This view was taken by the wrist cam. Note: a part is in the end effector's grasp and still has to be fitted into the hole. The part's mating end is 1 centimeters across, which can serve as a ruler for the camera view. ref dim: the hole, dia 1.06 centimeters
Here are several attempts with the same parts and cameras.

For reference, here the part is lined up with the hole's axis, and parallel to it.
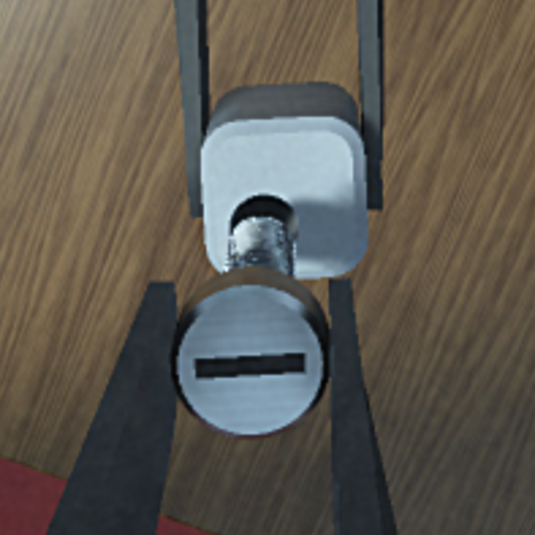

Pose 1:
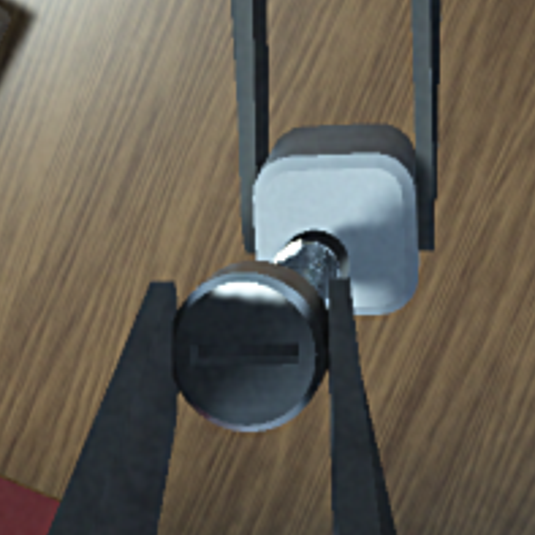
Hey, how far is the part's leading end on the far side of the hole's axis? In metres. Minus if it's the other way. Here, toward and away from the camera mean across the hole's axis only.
-0.0017
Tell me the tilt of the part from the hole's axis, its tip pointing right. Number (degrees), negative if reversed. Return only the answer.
6
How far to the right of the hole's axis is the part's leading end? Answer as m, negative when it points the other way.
-0.0006
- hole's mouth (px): [314, 263]
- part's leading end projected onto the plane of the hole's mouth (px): [314, 252]
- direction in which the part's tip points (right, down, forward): [0.13, -0.04, 0.99]
